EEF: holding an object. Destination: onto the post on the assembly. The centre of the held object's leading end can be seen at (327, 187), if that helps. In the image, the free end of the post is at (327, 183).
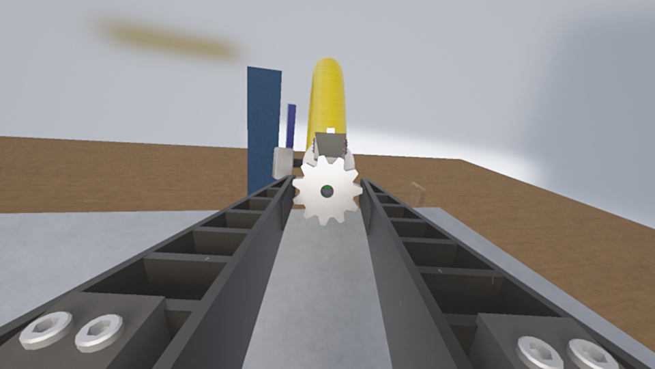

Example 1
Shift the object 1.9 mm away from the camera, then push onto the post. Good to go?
Not yet. That move goes the wrong way. Swing the object's rear end 8° away from the camera, pivoting on its leading end. Move the object 1.9 mm towards the camera. Then push it straight on.
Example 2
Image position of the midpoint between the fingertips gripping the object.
(327, 188)
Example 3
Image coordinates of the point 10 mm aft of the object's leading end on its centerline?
(327, 190)
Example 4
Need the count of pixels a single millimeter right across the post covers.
1.6
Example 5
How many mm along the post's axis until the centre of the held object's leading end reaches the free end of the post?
Hard to tell when looking along the axis: about 0 to 6 mm. A side view would settle it.
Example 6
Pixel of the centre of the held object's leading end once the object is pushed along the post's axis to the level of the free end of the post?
(327, 186)
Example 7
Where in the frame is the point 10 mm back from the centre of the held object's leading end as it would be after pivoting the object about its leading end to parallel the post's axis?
(327, 192)
